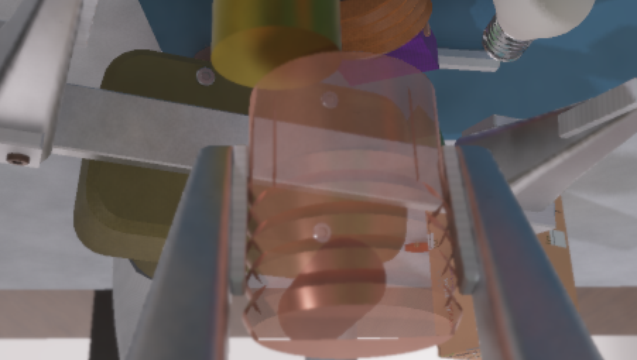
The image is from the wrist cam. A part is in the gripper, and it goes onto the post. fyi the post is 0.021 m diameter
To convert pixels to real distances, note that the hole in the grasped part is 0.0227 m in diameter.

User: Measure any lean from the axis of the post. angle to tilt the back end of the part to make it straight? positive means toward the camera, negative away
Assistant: -5°
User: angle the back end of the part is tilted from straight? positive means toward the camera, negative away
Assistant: +5°
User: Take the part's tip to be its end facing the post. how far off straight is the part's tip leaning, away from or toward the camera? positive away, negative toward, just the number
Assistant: +5°
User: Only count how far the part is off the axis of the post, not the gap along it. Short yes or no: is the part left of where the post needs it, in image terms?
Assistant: No
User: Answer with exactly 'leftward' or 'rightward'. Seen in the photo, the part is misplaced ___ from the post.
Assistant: rightward
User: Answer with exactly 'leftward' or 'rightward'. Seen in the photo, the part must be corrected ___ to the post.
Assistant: leftward
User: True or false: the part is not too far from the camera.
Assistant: False
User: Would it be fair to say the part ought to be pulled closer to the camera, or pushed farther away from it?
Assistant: pulled
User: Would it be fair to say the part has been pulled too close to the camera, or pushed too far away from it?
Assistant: pushed
